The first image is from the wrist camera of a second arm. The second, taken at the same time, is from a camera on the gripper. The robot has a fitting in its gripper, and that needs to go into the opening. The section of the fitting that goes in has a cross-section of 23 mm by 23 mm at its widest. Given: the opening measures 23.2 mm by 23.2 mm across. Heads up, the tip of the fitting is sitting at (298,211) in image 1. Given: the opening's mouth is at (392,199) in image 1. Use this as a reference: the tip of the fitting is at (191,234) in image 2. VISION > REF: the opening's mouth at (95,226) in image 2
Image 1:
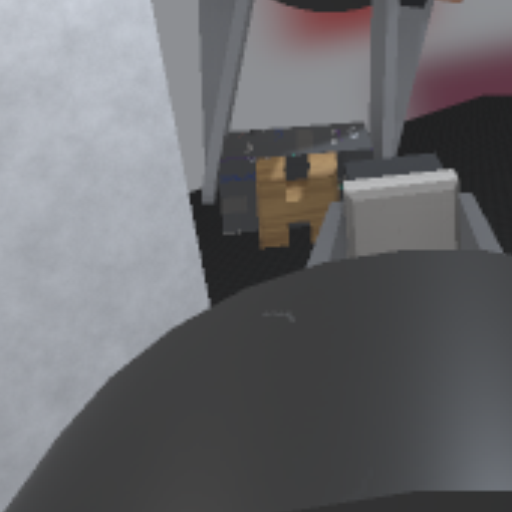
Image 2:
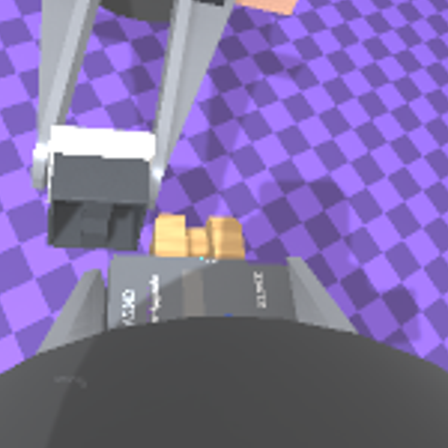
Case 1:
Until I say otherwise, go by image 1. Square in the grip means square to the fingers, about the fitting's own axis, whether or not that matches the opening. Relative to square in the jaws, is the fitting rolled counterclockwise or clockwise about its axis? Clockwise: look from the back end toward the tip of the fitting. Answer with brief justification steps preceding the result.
Across its tip, its midline runs from (262,214) to (334,208)
Square in the fingers, that would run from (262,208) to (334,214)
So it's rolled about 11° clockwise
Answer: Clockwise
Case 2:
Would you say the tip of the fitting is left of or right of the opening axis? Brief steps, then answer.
Tip at (298,211), opening at (392,199)
Gap along the axis ≈ 0.6 mm
Pushed straight in, it lands at (298,212)
Its miss has a component of 94.4 px left
Scale that way ≈ 3.55 px/mm
Offset = 94.4 / 3.55 = 26.6 mm
Answer: Left
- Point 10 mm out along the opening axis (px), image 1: (387,184)
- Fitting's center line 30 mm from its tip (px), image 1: (298,169)
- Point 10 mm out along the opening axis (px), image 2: (93,259)
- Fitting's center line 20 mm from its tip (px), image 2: (195,303)
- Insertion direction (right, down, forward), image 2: [-0.05, -0.72, 0.69]
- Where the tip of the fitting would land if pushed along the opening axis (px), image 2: (190,232)
